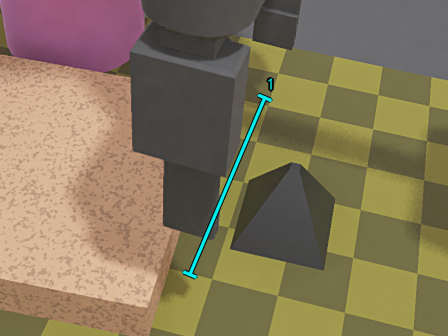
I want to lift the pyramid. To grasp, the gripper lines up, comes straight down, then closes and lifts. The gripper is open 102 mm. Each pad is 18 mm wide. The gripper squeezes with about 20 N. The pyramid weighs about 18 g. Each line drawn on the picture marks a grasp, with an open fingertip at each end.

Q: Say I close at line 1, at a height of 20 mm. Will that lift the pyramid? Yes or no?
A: No
